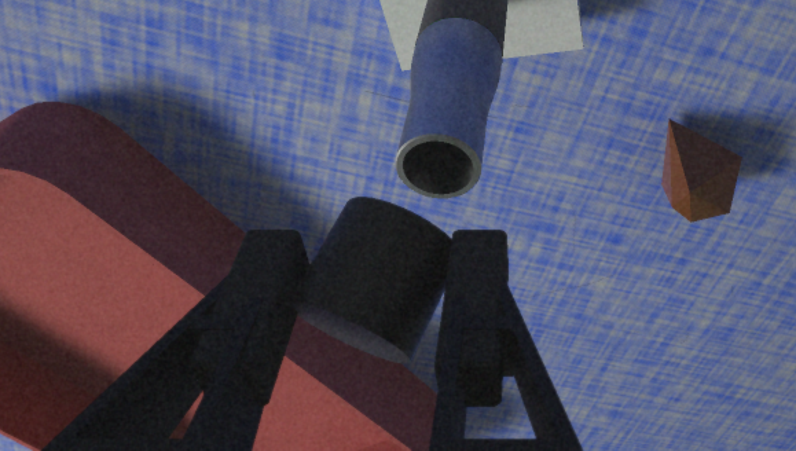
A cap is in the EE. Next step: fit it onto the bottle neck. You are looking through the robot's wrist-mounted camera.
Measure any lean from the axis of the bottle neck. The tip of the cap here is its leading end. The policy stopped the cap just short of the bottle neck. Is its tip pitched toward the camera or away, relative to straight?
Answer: Its tip is pitched toward the camera.
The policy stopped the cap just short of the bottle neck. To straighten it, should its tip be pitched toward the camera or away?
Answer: Its tip should be pitched away from the camera.
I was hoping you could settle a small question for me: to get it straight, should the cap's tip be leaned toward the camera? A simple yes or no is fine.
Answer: No
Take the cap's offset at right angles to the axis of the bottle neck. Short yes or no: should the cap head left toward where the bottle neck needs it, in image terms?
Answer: No
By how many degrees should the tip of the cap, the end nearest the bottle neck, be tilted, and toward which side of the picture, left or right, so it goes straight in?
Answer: 16° to the left
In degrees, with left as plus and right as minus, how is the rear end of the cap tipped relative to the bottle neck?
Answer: +16°
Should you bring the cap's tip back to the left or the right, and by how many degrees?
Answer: The left, 16°
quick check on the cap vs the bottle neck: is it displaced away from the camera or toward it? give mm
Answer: toward the camera, 1.9 mm
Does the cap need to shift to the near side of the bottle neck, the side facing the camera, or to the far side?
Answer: far
